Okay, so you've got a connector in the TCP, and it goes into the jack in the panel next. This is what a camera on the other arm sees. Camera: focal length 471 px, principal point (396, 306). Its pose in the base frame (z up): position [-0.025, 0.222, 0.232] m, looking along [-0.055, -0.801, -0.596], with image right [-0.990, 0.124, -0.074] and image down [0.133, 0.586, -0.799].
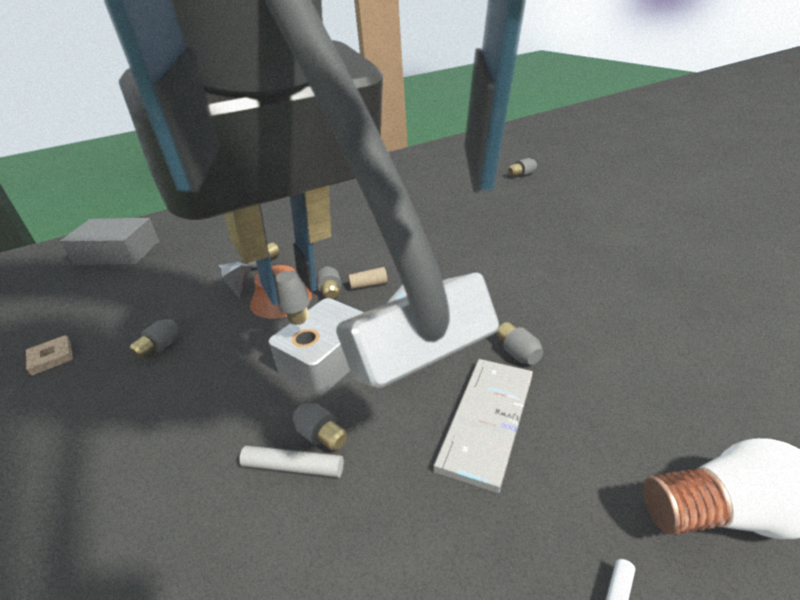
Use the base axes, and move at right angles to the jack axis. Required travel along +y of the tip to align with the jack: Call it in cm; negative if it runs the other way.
-0.05
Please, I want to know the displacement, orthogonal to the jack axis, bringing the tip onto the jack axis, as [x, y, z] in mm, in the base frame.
[-1.0, -0.5, 0.0]
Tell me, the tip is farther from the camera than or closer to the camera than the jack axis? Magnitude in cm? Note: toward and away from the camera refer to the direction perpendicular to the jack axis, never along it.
closer, 0.03 cm
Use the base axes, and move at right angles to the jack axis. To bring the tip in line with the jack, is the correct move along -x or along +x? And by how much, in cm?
-x, 0.10 cm
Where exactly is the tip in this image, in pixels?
(299, 320)
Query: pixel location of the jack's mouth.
(305, 337)
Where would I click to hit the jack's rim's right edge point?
(315, 335)
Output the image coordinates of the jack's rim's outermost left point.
(295, 340)
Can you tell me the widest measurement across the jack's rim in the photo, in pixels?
21 px
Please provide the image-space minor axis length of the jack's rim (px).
13 px
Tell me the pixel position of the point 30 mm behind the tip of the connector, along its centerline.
(288, 283)
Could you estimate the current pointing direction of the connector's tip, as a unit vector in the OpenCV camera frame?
[0.12, 0.79, 0.60]
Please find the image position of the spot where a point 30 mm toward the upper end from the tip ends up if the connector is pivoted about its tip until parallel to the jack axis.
(290, 282)
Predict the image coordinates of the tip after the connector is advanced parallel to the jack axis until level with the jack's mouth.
(304, 338)
